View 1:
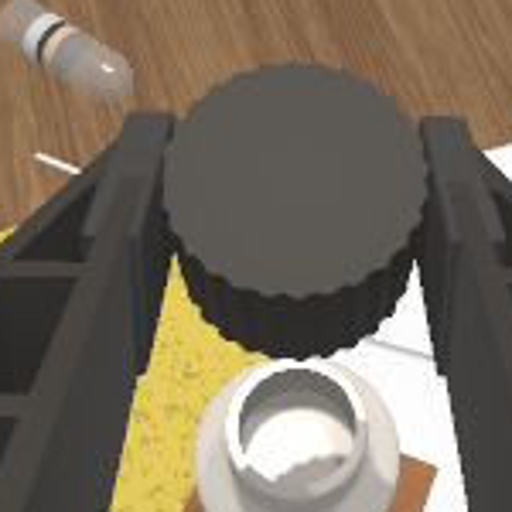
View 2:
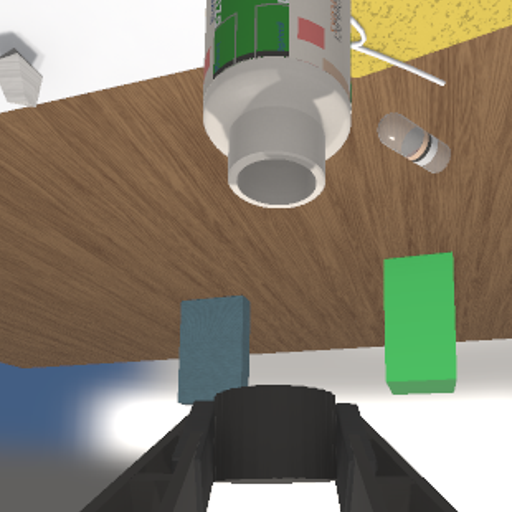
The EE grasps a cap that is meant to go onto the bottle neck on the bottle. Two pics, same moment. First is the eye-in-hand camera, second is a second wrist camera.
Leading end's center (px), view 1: [297, 248]
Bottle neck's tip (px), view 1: [297, 425]
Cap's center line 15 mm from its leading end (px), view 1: [295, 205]
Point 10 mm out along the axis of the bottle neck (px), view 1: [297, 408]
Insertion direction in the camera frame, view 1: [-0.04, 0.55, 0.83]
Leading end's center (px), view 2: [275, 398]
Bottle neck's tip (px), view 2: [276, 183]
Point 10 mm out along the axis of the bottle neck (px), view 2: [276, 214]
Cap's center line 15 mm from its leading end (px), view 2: [275, 447]
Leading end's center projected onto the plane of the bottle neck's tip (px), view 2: [277, 195]
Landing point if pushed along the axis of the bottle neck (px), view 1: [295, 393]
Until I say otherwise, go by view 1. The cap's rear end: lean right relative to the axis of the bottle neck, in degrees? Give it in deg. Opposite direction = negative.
-1
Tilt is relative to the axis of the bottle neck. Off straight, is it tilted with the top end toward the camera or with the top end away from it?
Top toward
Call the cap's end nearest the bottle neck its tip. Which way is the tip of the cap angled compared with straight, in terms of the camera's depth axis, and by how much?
Away from the camera, 3°
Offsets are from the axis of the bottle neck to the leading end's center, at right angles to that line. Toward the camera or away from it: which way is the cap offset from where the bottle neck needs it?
Away
